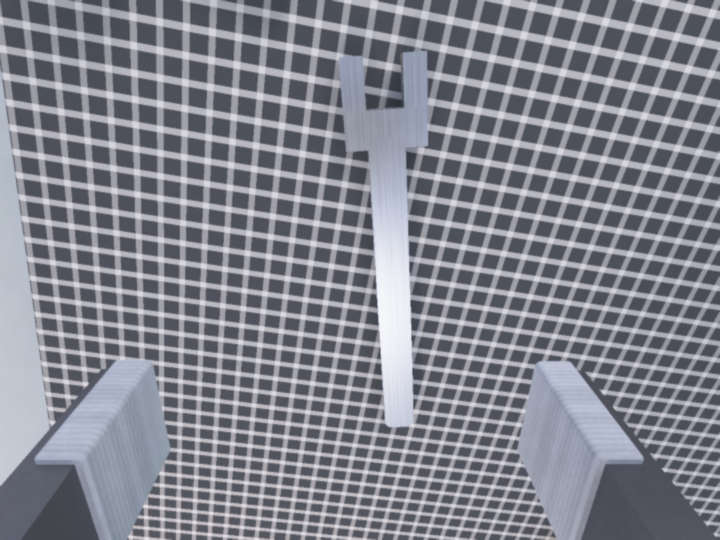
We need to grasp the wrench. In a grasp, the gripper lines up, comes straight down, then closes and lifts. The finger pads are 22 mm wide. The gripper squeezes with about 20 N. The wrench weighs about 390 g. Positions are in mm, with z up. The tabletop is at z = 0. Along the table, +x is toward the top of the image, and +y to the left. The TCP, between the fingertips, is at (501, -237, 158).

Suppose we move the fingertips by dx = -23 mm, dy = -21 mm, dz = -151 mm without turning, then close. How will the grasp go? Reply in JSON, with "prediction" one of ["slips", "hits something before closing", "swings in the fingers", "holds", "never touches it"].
{"prediction": "holds"}
